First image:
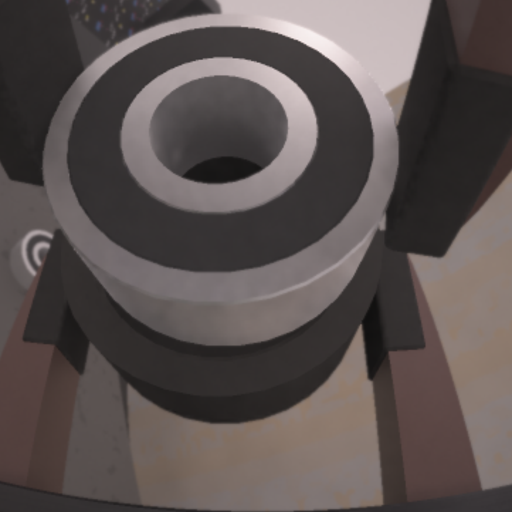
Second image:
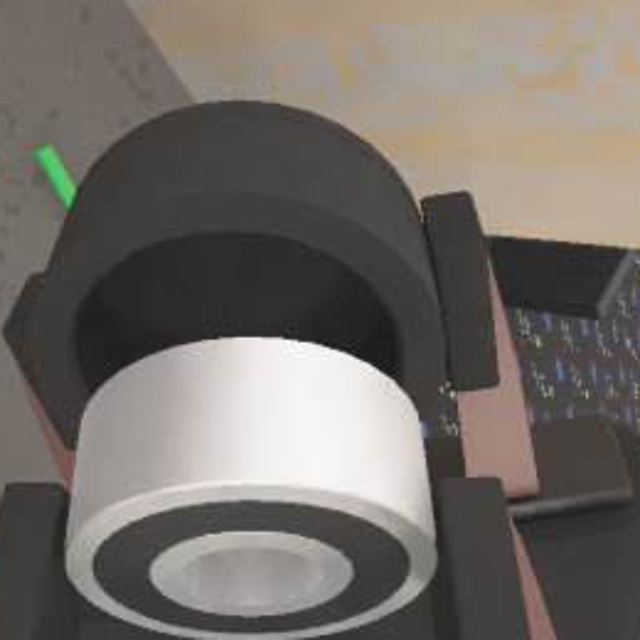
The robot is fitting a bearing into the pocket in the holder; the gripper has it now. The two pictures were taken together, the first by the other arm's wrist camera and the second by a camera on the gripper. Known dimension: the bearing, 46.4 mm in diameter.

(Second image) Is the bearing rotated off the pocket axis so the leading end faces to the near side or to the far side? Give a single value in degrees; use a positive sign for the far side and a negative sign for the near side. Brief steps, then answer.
Leading end at (250, 450)
10 mm back along its center line: (250, 514)
If it were straight, that would be at (247, 509)
The difference has a component of 4.9 px to the far side
At about 4.49 px/mm, that's 4.9 / 4.49 = 1.1 mm
Its back end leans asin(1.1 / 10) = 6° that way, so its leading end points to the near side
=> -6

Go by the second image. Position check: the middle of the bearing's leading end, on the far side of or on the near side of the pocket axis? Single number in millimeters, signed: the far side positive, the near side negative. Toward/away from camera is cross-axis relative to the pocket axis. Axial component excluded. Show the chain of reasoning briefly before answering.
The second image: leading end at (250, 450), pocket at (235, 370)
The first image: leading end at (225, 201), pocket at (218, 232)
Let g be the gap along the axis, d the offset away from the second image's camera, and s the offset to the right in the second image
s ≈ 2.8 mm
In the second image it looks 10.6 mm out along the axis: 0.71 g + 0.71 d - 0.01 s = 10.6
In the first image it looks 4.8 mm out along the axis: 0.55 g - 0.74 d - 0.38 s = 4.8
Solving: g = 13.1 mm, d = 1.8 mm
=> +1.8

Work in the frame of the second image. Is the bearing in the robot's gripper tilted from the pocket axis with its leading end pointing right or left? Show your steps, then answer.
Leading end at (250, 450)
10 mm back along its center line: (250, 514)
If it were straight, that would be at (247, 509)
The difference has a component of 3.5 px right
At about 7.76 px/mm, that's 3.5 / 7.76 = 0.5 mm
Its back end leans asin(0.5 / 10) = 3° that way, so its leading end points left
=> left
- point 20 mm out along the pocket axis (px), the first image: (210, 160)
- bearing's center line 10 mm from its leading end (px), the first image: (221, 166)
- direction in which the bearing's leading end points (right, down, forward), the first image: [-0.02, 0.52, 0.86]
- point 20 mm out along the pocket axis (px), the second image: (227, 480)
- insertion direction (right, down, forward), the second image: [-0.02, -0.73, 0.68]
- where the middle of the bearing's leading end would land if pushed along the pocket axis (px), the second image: (253, 380)
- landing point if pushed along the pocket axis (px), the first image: (229, 245)

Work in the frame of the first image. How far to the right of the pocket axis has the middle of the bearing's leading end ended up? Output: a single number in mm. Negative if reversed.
+1.7

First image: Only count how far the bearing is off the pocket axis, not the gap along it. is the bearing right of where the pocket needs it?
yes

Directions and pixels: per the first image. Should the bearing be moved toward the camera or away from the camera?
away from the camera

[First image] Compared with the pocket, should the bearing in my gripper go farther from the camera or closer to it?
It should go farther from the camera.
